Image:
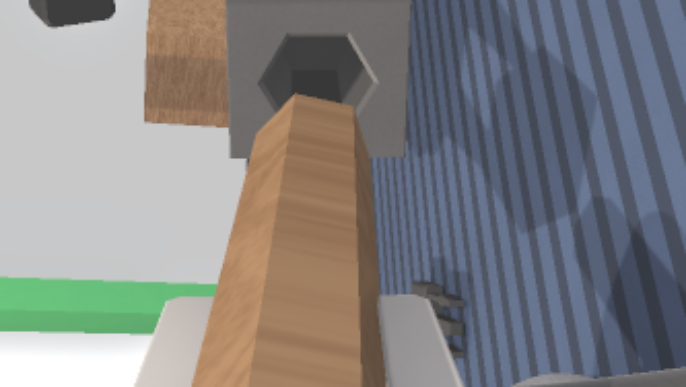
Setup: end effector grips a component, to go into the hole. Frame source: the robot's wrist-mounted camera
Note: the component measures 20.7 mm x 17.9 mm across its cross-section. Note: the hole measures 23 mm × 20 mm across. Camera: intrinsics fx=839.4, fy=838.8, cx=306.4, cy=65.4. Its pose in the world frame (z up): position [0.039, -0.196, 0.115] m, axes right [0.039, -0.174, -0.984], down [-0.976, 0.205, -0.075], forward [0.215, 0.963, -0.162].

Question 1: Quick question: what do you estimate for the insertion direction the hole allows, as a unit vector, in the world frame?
[0.51, 0.85, -0.12]

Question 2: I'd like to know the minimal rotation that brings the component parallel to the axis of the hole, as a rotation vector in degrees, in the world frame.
[3, -2, 0]

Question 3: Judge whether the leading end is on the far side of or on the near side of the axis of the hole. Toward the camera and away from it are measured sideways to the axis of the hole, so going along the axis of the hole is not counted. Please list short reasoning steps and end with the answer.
Leading end at (313, 143), hole at (318, 83)
Gap along the axis ≈ 25.4 mm
Pushed straight in, it lands at (311, 95)
Its miss has a component of 11.2 px to the far side
Scale that way ≈ 4.54 px/mm
Offset = 11.2 / 4.54 = 2.5 mm
Answer: Far side

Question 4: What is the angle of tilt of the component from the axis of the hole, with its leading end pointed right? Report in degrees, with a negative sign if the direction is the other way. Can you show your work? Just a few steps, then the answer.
Leading end at (313, 143)
50 mm back along its center line: (299, 305)
If it were straight, that would be at (321, 305)
The difference has a component of 22.1 px left
At about 8.17 px/mm, that's 22.1 / 8.17 = 2.7 mm
Its tail end leans asin(2.7 / 50) = 3° that way, so its leading end points right
Answer: 3

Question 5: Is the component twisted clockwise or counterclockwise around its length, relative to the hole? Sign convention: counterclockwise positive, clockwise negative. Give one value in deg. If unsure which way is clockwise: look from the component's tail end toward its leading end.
-12

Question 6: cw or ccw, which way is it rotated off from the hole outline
cw

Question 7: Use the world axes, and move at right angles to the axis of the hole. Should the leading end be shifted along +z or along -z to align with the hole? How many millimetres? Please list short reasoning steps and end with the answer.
Move right ≈ 1.6 mm, along [0.10, -0.19, -0.98]
Move to the far side ≈ -2.5 mm, along [-0.86, 0.48, -0.18]
z: 1.6 × -0.98 + -2.5 × -0.18 = -1.1 mm
Answer: -z, 1.1 mm

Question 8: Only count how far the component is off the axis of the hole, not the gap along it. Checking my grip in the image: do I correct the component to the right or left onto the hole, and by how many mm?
Right, 1.6 mm

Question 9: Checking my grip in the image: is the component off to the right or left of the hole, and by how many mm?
Left, 1.6 mm

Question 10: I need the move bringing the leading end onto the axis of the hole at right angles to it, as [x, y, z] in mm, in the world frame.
[2.3, -1.5, -1.2]
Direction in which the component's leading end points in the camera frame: [0.04, -0.31, 0.95]
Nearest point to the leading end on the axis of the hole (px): (321, 130)
